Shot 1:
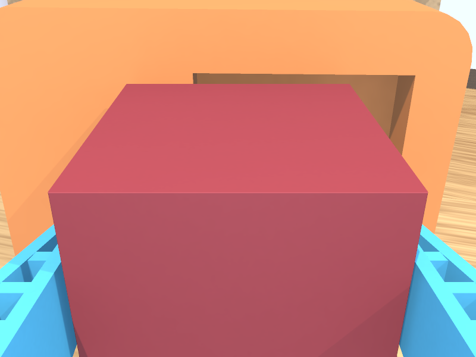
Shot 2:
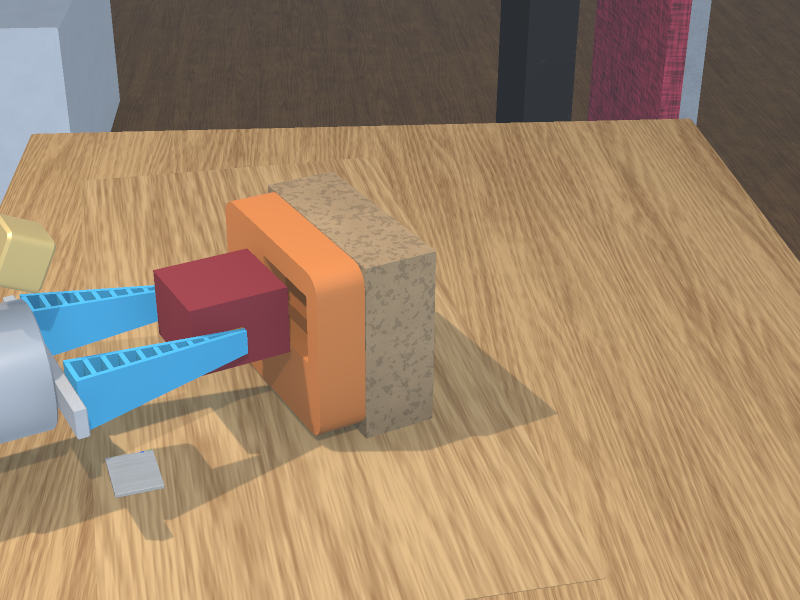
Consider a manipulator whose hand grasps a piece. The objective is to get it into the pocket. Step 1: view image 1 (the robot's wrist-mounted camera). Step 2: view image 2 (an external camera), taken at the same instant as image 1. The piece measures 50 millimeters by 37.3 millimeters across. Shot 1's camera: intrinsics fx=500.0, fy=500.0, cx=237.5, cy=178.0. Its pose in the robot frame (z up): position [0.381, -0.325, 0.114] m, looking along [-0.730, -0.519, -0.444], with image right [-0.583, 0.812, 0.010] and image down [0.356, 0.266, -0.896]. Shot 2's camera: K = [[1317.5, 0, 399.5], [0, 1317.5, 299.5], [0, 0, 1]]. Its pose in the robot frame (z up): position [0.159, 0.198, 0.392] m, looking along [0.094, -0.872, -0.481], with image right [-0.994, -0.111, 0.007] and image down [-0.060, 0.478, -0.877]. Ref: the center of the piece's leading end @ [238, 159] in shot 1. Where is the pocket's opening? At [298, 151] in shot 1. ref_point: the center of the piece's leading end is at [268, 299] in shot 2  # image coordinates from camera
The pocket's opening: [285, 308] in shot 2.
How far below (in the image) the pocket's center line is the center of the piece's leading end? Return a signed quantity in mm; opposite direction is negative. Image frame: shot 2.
-7
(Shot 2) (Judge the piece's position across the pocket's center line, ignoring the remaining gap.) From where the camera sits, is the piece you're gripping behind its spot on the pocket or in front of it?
Behind
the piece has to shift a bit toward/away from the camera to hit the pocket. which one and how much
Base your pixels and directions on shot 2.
toward, 13 mm
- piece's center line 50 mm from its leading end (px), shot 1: [237, 295]
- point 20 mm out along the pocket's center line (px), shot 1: [309, 189]
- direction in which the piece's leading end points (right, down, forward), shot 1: [0.00, -0.44, 0.90]
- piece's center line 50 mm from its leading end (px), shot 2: [177, 322]
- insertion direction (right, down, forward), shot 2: [0.87, -0.23, 0.43]
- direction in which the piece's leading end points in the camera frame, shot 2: [0.87, -0.23, 0.43]
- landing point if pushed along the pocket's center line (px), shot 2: [273, 298]
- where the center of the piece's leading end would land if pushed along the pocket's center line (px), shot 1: [238, 155]
